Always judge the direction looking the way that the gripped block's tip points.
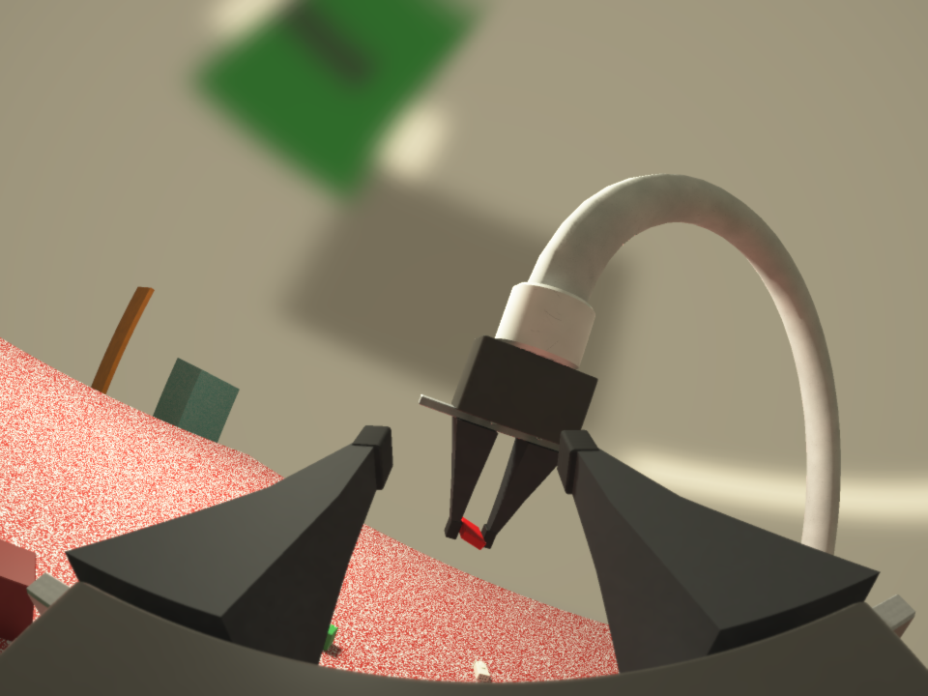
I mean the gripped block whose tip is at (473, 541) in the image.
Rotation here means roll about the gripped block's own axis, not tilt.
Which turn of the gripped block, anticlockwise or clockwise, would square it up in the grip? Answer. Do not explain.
clockwise
